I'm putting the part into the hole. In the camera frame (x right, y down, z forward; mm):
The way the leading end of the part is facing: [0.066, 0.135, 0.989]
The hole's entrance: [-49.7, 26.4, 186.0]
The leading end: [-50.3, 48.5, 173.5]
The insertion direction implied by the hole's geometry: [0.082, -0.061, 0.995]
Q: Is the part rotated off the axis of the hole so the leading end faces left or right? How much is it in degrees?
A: Left, 1°
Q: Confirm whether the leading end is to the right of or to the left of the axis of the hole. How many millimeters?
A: Right, 0.6 mm
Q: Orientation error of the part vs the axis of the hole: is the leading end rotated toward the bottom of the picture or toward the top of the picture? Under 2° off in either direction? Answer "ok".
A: Down
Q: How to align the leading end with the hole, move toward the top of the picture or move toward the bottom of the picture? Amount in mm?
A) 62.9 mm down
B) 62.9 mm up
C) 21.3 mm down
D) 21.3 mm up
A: D
